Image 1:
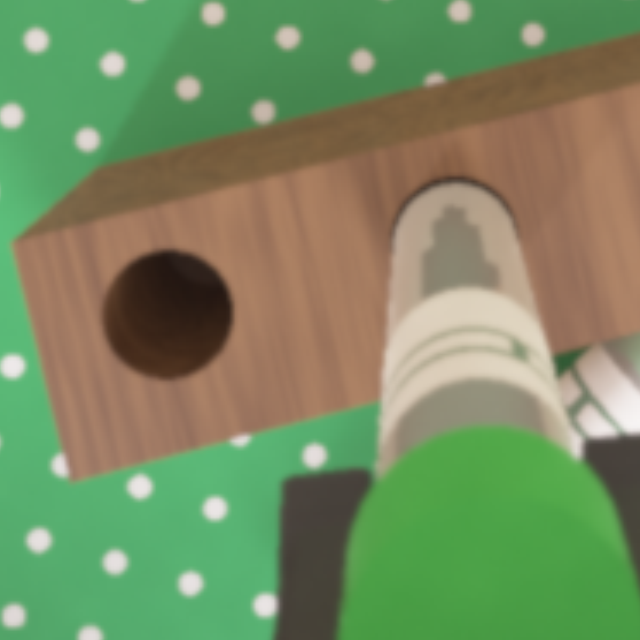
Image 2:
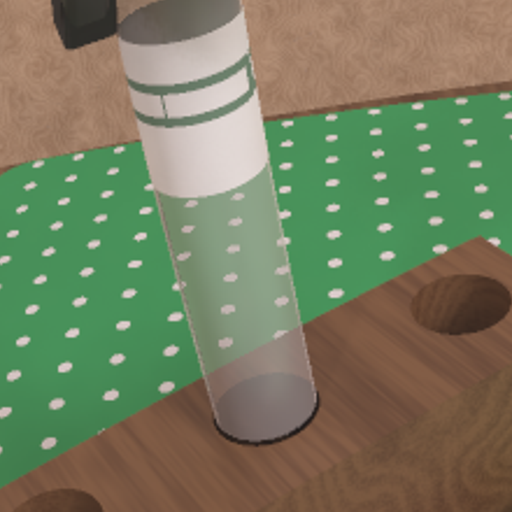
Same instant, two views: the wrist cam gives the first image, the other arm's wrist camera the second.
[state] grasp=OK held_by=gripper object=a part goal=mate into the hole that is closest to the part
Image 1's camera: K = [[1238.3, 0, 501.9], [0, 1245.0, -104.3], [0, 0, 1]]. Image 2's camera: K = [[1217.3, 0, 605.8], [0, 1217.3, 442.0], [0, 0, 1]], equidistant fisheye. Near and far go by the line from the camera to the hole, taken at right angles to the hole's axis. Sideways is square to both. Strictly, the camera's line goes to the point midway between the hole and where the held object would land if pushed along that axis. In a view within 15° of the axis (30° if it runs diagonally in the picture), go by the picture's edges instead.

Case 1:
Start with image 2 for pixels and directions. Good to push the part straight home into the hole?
Yes. It's lined up and straight, so guide it straight in.
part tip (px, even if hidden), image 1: (454, 243)
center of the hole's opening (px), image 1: (454, 240)
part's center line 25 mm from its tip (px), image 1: (459, 293)
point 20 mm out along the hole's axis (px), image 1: (459, 279)
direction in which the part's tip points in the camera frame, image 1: [-0.07, -0.01, 1.00]
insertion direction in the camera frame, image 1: [-0.07, 0.00, 1.00]
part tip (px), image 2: (266, 408)
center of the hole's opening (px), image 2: (266, 408)
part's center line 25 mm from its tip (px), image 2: (240, 303)
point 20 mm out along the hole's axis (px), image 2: (245, 324)
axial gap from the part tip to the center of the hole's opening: 0.2 mm
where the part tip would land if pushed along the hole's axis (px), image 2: (266, 409)
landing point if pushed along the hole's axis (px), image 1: (454, 242)
